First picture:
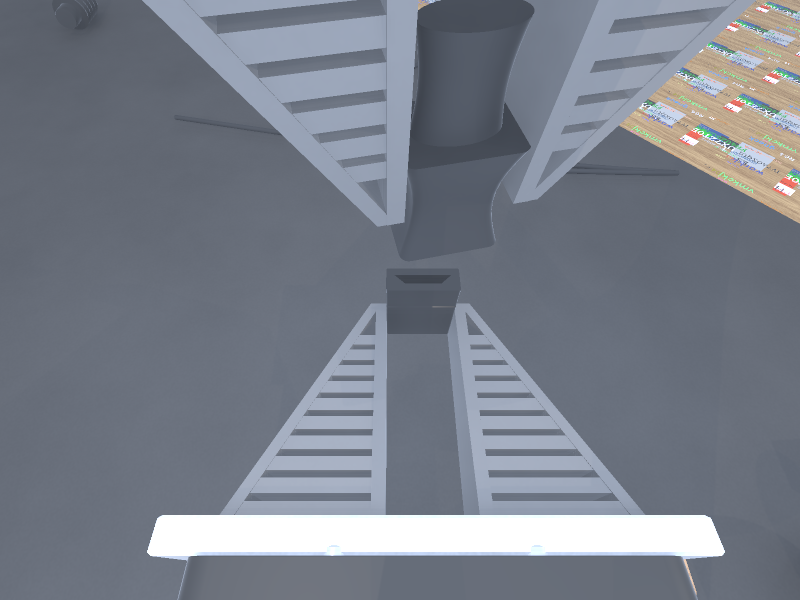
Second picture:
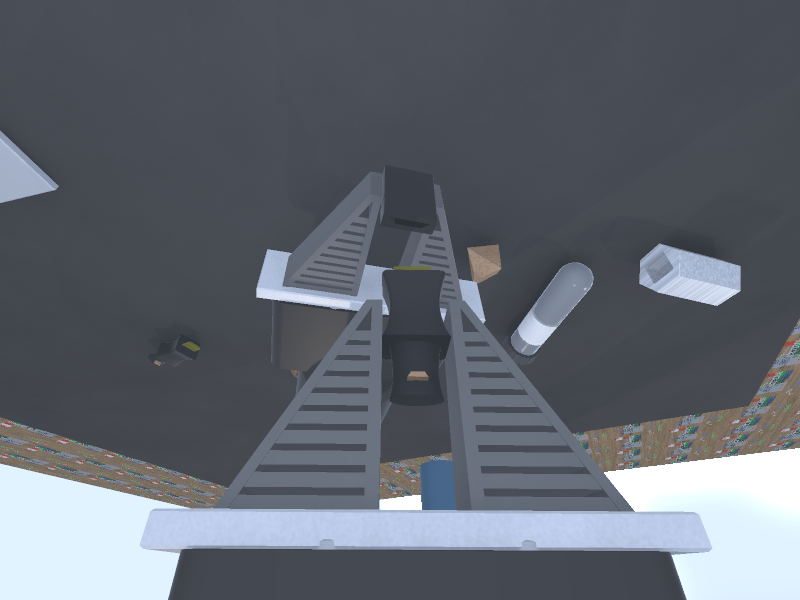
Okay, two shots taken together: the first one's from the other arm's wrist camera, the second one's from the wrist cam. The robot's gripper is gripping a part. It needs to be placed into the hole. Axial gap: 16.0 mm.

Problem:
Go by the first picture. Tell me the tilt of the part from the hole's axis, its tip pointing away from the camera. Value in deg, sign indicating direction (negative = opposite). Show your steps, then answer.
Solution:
If it were straight, the part would be seen about 38° from end-on
It's seen about 38° from end-on
Its tail end leans 38 - 38 = 0°
Answer: 0
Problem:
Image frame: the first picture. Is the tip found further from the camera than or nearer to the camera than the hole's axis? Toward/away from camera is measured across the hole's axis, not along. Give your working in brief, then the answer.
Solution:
The first picture: tip at x=436, y=245, hole at x=423, y=279
The second picture: tip at x=412, y=268, hole at x=408, y=223
Let g be the gap along the axis, d the offset away from the first picture's camera, and s the offset to the right in the first picture
s ≈ 1.7 mm
In the first picture it looks 6.9 mm out along the axis: 0.55 g + 0.83 d - 0.01 s = 6.9
In the second picture it looks 13.0 mm out along the axis: 0.68 g - 0.65 d + 0.33 s = 13.0
Solving: g = 16.1 mm, d = -2.3 mm
Answer: nearer
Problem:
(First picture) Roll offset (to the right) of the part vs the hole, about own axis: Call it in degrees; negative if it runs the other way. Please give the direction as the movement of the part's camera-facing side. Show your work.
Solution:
Across its tip, its midline runs from x=410, y=249 to x=461, y=240
Matched to the hole, that would run from x=409, y=245 to x=462, y=245
So it's rolled about 13° to the right
Answer: +13
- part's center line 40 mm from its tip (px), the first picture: x=474, y=17
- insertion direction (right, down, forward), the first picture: [0.00, 0.51, 0.86]
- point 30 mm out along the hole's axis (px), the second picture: x=411, y=301
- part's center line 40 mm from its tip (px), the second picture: x=416, y=398
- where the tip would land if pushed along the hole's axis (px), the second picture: x=410, y=229
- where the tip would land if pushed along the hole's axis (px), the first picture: x=429, y=288
